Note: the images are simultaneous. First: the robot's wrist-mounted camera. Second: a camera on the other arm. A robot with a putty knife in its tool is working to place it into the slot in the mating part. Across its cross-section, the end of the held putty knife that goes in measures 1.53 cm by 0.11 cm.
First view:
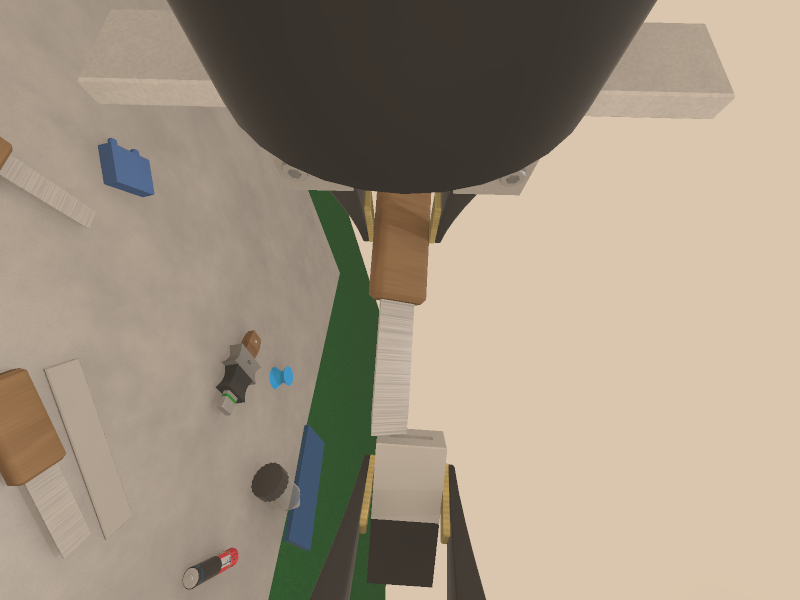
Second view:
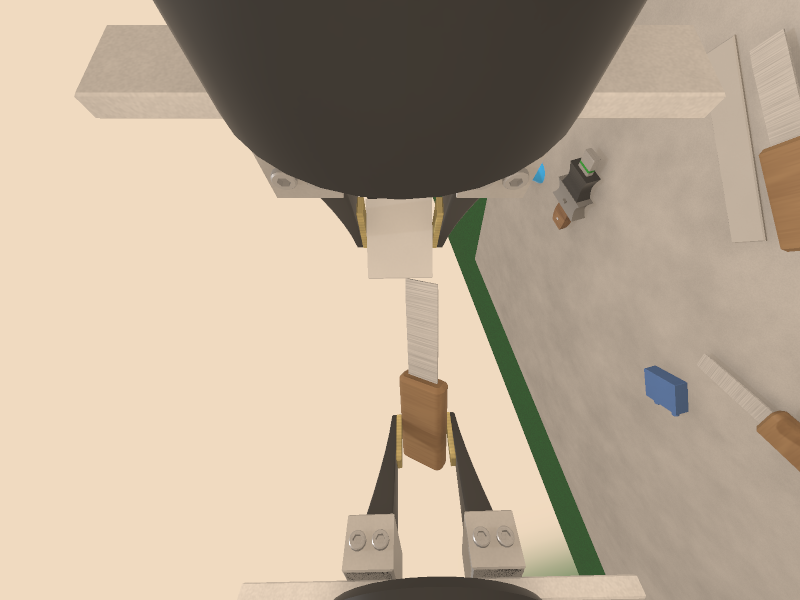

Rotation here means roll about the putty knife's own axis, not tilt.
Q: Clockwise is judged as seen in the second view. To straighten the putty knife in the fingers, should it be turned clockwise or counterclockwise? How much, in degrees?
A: Counterclockwise, 30.9 degrees

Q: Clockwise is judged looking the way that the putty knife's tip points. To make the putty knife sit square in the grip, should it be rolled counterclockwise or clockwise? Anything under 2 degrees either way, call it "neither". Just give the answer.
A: Clockwise

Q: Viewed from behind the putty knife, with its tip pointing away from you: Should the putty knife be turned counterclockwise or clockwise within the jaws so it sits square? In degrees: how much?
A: Clockwise, 30.9 degrees

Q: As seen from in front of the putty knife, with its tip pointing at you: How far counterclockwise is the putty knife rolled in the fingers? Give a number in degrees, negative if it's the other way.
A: -30.9
